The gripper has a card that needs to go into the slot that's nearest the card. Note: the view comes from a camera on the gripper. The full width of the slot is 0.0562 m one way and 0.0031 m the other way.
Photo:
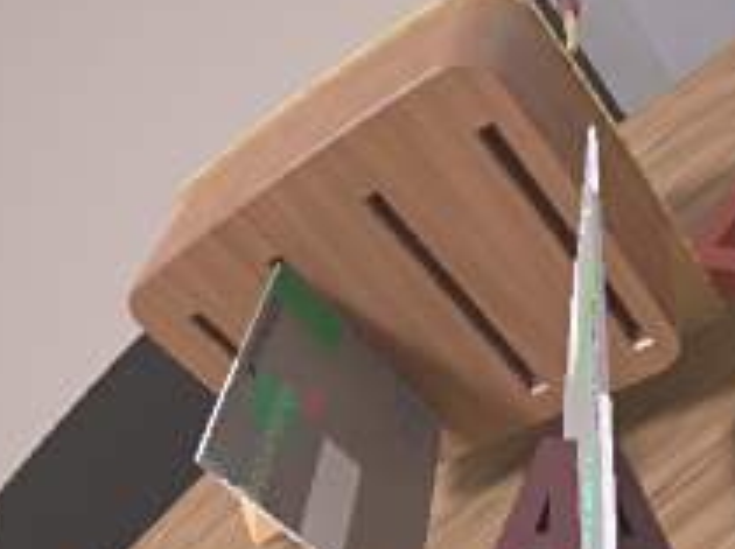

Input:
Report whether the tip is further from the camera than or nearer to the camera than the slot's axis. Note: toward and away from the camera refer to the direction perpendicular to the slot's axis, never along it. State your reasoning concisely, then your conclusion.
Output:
Tip at [577, 277], slot at [571, 244]
Gap along the axis ≈ 17.4 mm
Pushed straight in, it lands at [577, 222]
Its miss has a component of 22.5 px nearer to the camera
Scale that way ≈ 4.52 px/mm
Offset = 22.5 / 4.52 = 5.0 mm
So: nearer
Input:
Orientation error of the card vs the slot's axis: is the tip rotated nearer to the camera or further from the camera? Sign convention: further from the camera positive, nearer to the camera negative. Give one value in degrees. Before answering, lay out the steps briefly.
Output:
If it were straight, the card would be seen about 36° from end-on
It's seen about 32° from end-on
Its back end leans 36 - 32 = 4° nearer to the camera, so its tip points further from the camera
So: 4
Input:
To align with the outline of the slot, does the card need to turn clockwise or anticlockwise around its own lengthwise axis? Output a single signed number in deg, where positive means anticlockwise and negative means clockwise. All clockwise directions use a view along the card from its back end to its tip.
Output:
35
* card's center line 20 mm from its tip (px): [578, 349]
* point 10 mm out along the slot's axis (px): [570, 275]
